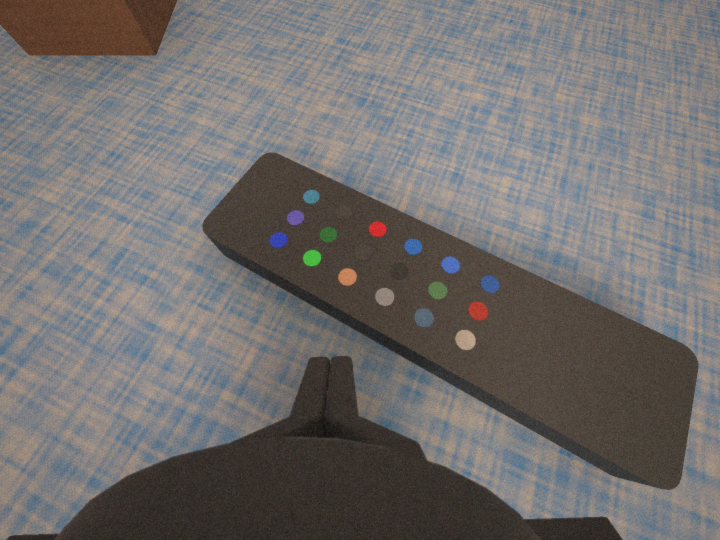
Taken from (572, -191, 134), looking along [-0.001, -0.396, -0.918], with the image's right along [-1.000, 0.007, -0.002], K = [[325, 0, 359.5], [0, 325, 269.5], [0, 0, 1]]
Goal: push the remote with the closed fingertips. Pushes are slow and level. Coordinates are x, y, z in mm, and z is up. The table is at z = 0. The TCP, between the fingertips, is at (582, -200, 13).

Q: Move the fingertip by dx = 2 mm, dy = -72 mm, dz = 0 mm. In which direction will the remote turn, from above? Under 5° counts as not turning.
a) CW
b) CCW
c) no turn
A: a

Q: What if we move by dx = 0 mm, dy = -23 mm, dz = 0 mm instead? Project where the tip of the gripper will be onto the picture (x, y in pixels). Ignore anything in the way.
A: (333, 319)

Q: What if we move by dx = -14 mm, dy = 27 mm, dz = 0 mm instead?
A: (374, 472)
